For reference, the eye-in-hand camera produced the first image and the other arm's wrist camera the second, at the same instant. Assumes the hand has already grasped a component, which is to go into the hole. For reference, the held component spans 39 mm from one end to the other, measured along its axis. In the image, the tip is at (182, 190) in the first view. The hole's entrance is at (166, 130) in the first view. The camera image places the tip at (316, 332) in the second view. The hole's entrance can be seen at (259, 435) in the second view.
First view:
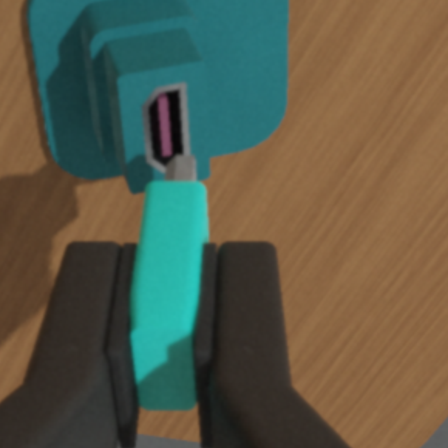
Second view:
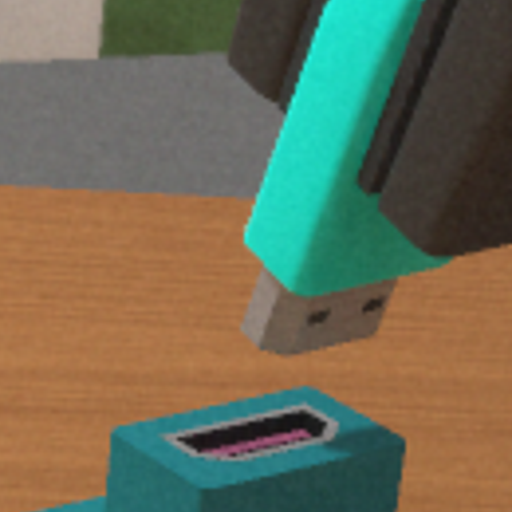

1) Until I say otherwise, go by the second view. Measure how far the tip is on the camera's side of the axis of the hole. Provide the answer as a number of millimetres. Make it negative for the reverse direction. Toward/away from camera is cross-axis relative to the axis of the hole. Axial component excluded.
-3.5
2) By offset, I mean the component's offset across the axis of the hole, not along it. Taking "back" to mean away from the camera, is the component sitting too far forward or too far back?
too far back
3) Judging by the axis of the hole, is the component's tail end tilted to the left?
no
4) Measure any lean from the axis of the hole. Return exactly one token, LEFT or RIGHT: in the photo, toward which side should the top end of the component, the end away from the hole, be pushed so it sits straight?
LEFT
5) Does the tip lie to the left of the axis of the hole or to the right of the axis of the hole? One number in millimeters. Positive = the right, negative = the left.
+3.9
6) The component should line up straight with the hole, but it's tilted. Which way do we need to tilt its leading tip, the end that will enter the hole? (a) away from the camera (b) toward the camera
b
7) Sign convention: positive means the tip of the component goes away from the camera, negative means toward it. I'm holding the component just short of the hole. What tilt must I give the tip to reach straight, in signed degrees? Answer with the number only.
-15
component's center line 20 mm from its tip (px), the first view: (174, 276)
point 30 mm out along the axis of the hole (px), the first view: (220, 252)
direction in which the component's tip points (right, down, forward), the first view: [0.00, -0.67, 0.74]
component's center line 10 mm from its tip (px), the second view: (350, 243)
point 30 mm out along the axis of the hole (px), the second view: (296, 111)
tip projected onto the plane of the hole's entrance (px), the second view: (304, 425)
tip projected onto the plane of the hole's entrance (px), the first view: (167, 156)
